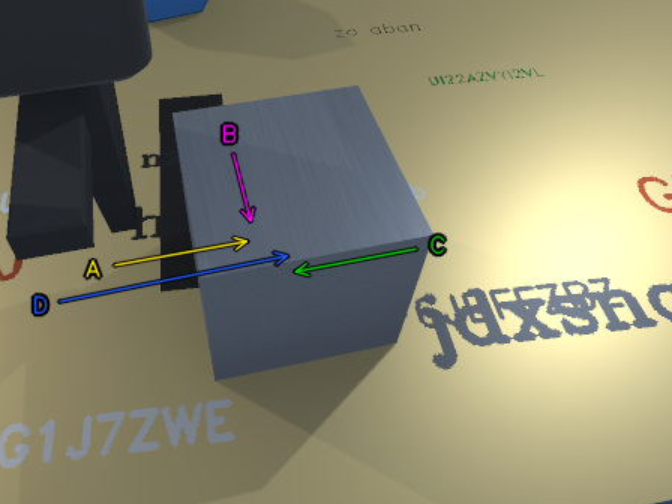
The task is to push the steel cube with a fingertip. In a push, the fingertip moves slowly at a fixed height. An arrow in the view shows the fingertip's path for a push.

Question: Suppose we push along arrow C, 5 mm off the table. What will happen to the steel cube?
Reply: It slides along with almost no turn.
